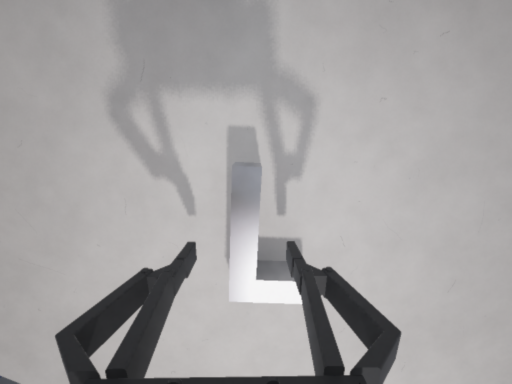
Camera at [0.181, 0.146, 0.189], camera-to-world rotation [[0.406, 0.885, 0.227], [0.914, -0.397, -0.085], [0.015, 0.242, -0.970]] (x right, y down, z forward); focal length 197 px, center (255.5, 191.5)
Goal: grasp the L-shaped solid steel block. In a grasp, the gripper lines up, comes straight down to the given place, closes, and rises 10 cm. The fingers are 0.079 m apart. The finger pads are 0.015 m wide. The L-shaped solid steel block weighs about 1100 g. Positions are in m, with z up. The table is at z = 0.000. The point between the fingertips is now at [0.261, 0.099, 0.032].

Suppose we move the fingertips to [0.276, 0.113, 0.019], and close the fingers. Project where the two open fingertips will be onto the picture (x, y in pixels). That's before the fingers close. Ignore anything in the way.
[220, 249] and [302, 249]

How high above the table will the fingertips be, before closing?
0.019 m

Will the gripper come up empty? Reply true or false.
false

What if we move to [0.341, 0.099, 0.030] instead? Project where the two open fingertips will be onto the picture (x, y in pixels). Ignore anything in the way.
[235, 315] and [315, 314]
